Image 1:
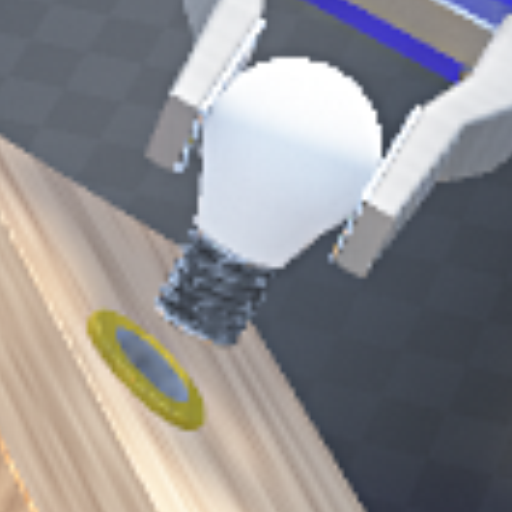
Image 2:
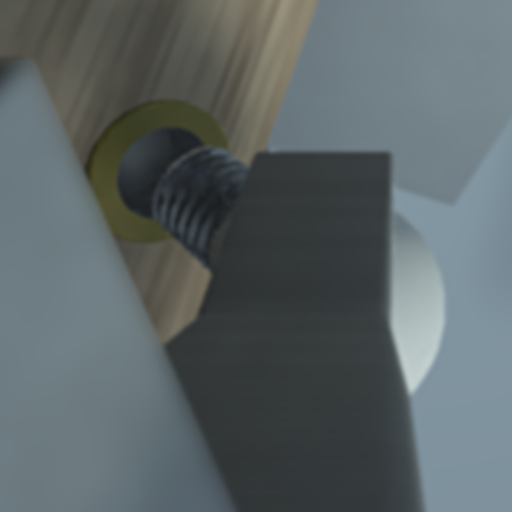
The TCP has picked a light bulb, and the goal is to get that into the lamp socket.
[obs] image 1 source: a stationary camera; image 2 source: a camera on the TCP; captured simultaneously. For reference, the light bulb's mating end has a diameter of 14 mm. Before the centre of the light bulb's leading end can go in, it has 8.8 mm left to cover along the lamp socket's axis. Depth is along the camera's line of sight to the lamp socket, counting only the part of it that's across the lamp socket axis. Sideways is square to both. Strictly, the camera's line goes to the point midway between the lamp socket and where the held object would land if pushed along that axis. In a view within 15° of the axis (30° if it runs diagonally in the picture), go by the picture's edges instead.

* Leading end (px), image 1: (194, 324)
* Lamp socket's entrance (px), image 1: (152, 364)
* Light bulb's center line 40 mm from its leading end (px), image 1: (325, 87)
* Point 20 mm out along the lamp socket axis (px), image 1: (248, 272)
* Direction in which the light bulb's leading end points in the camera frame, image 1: [-0.46, 0.85, 0.25]
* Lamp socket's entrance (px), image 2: (165, 172)
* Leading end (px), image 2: (193, 186)
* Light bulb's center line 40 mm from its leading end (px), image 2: (403, 356)
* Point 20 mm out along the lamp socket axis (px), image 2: (233, 208)
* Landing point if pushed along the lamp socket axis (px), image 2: (166, 172)
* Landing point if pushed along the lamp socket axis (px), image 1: (151, 365)
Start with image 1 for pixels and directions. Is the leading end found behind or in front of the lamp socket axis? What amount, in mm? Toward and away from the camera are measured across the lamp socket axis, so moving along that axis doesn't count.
In front, 0.1 mm
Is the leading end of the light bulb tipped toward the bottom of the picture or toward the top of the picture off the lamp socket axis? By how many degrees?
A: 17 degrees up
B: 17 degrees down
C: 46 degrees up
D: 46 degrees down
B
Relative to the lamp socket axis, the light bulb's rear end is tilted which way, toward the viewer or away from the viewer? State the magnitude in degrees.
Toward, 1 degree
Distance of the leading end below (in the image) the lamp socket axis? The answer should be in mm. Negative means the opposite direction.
0.0
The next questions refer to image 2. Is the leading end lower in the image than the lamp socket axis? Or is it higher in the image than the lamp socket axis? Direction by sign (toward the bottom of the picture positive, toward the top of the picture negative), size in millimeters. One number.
-0.1
